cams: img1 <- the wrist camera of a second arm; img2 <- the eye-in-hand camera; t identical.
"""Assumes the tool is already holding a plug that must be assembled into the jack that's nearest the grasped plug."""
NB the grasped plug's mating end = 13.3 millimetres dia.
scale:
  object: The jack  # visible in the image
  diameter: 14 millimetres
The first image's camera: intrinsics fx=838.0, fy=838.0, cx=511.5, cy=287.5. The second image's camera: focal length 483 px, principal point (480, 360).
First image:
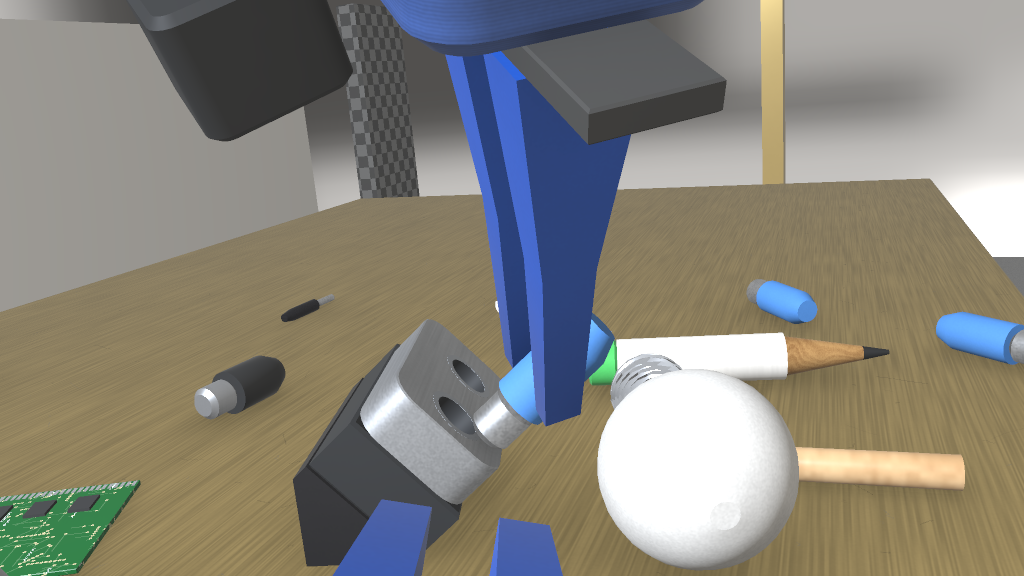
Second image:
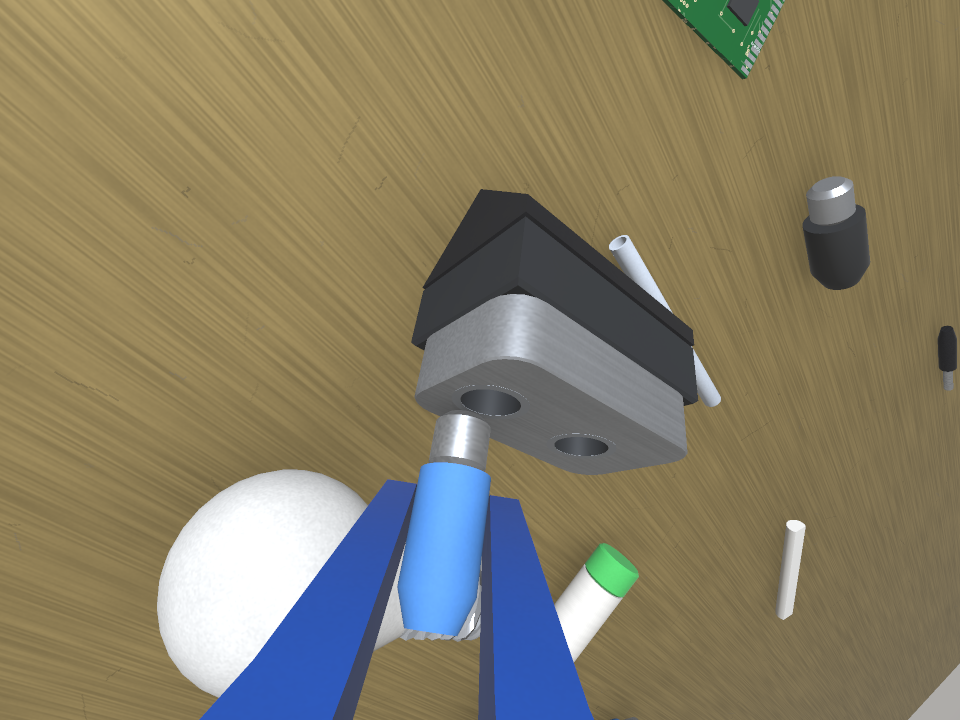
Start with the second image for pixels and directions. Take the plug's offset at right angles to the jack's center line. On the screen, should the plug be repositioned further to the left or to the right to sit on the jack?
It should be repositioned further to the right.
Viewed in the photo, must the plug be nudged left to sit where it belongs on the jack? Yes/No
No
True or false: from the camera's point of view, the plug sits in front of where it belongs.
False
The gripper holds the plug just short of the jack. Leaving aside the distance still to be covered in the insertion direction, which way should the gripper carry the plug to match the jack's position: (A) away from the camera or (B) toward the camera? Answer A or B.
B
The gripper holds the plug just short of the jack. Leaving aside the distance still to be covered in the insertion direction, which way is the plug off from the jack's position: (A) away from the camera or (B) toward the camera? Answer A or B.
A
